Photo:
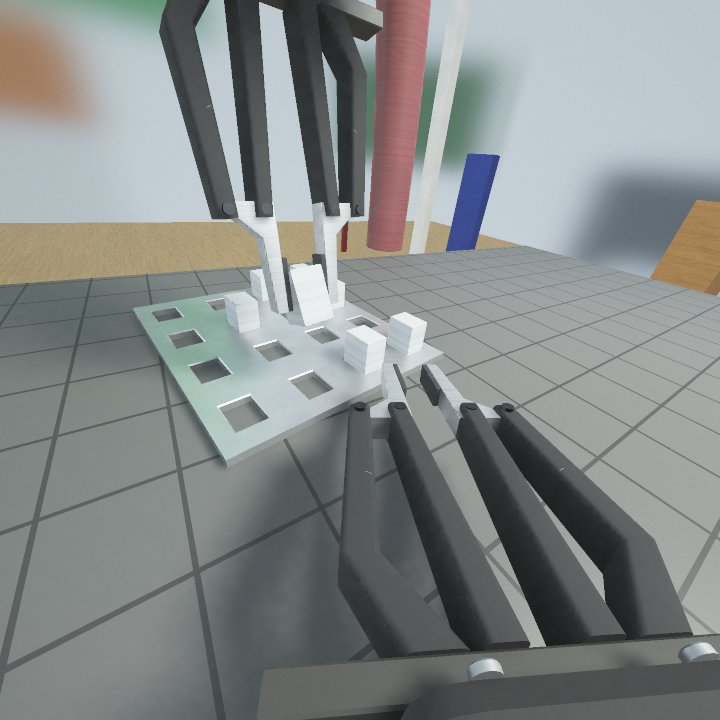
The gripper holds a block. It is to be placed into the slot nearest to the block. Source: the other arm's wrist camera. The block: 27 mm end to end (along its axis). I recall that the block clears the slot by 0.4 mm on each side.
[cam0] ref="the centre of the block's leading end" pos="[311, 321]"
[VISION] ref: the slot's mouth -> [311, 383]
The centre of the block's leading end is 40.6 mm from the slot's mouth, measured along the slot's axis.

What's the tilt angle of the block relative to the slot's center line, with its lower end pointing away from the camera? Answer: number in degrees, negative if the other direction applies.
-17
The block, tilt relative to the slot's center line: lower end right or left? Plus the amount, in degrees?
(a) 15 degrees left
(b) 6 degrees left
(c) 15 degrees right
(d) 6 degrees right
c
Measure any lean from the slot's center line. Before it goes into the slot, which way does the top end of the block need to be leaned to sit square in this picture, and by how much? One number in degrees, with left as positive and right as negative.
-15°
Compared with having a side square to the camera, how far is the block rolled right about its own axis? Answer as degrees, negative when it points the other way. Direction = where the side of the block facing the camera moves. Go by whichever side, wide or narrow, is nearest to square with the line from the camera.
24
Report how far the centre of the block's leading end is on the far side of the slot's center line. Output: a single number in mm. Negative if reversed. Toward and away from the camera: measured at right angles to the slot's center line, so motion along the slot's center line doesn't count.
0.0
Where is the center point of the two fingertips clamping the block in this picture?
[305, 306]
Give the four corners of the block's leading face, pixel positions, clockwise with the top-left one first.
[290, 324], [315, 317], [332, 318], [306, 326]
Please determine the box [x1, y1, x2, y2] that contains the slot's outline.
[289, 370, 334, 398]
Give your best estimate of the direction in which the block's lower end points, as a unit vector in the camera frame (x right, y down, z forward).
[0.21, 0.93, 0.30]
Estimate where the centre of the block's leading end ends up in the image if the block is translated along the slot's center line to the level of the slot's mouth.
[311, 383]
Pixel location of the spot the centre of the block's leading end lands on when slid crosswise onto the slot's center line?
[311, 321]
